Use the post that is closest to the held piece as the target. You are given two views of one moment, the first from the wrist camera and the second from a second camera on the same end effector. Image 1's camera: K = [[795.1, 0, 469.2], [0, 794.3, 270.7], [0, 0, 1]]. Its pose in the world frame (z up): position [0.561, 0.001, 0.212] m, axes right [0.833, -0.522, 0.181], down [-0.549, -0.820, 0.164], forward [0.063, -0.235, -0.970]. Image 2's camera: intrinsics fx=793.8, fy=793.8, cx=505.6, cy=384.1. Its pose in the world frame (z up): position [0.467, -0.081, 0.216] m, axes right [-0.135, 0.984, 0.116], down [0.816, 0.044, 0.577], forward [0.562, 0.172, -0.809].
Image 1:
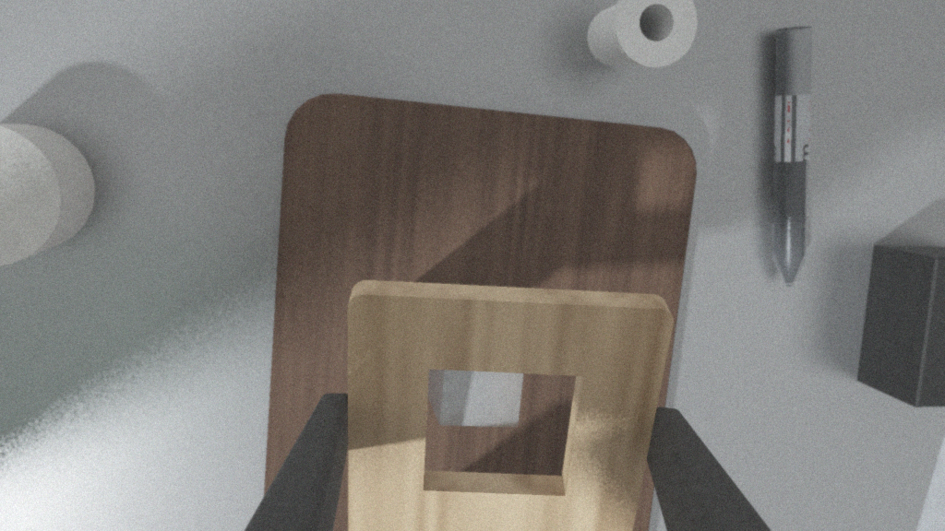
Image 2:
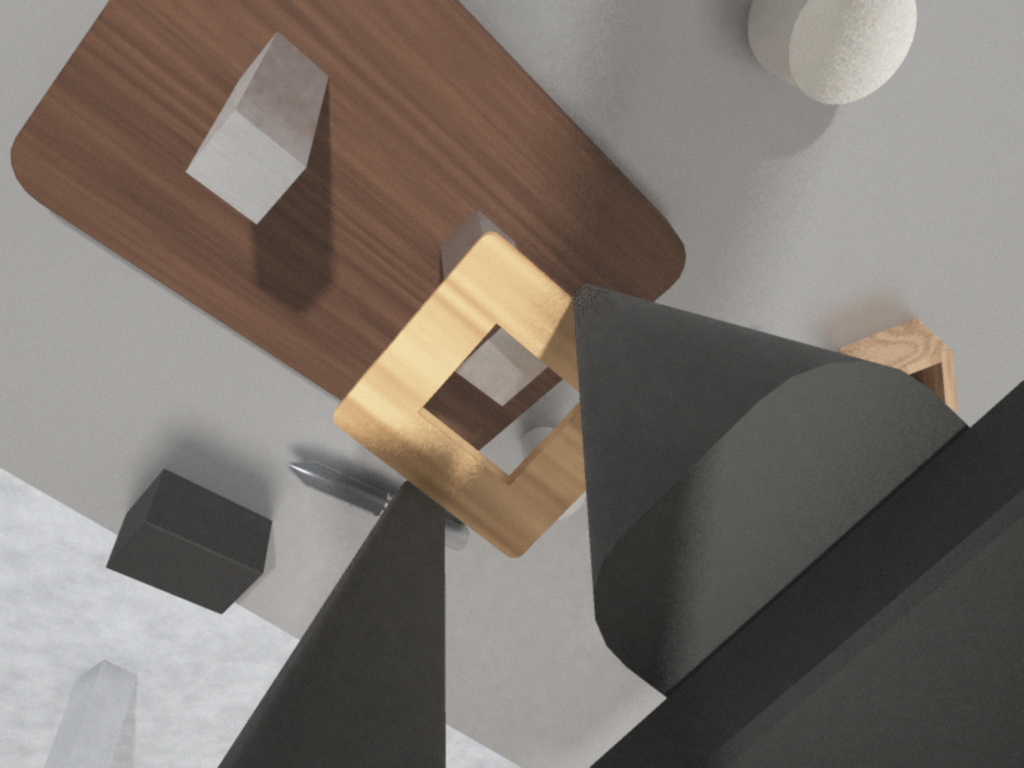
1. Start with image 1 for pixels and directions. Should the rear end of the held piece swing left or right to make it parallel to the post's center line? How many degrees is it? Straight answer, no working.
9° right
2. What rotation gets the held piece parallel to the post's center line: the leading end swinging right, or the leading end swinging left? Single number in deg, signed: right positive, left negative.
-9
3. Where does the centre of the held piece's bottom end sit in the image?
[498, 416]
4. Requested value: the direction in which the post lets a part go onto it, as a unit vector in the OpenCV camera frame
[-0.18, -0.16, 0.97]
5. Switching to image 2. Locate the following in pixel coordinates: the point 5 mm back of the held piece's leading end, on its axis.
[503, 407]
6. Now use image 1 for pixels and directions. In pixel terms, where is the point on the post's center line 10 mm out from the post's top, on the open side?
[494, 405]
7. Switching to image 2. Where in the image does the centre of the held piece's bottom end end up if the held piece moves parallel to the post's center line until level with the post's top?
[496, 366]
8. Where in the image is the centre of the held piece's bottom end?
[503, 398]
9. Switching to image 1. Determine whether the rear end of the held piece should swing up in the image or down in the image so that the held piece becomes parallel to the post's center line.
Up
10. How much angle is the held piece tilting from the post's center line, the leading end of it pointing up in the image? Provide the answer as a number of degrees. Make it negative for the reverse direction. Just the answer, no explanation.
16
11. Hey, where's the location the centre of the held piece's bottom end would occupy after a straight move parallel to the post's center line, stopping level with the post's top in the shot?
[484, 394]
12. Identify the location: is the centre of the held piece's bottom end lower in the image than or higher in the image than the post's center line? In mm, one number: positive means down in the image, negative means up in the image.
1.3
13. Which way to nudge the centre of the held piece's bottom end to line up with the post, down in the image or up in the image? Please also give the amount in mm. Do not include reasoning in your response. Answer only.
1.3 mm up
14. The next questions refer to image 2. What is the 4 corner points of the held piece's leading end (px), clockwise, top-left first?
[489, 225], [674, 387], [514, 550], [333, 410]
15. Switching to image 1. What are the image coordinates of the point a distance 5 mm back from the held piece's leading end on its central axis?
[500, 434]
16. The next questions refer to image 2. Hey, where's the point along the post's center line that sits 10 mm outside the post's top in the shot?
[507, 394]
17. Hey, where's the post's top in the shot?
[502, 367]
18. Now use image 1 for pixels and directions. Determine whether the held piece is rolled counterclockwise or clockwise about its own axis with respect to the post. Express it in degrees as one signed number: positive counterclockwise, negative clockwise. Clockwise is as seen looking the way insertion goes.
3
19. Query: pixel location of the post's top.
[482, 387]
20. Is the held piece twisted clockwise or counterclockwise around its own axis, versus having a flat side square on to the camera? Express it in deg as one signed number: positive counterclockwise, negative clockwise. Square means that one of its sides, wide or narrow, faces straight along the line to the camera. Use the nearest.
-8
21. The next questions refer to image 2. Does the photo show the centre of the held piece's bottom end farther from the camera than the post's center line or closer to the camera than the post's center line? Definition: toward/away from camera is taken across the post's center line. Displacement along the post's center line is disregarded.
Closer
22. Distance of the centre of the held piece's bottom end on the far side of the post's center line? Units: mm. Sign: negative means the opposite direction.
-0.7
